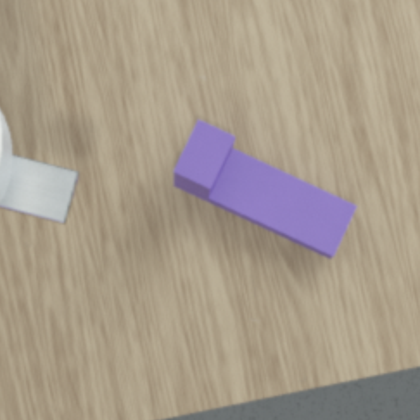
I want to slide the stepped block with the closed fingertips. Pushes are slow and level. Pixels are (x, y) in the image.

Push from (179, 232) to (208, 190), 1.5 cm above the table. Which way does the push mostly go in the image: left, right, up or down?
up

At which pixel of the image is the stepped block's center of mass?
(244, 184)

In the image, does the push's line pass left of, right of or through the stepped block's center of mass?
Left of it

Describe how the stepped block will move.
It slides, and turns clockwise by about 15° (seen from above).
